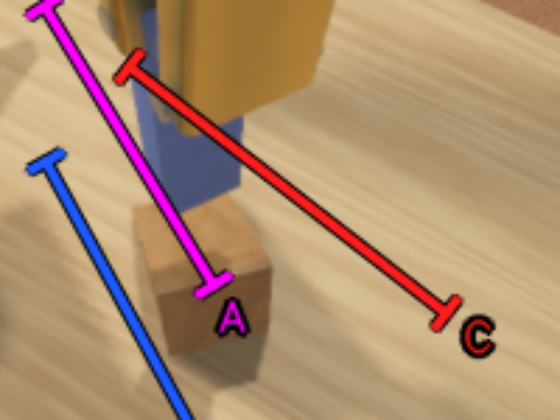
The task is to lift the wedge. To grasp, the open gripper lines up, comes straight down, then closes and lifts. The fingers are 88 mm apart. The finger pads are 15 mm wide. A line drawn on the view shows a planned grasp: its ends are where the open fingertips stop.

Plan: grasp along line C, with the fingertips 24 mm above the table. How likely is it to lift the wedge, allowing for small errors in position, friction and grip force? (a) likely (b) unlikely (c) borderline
b
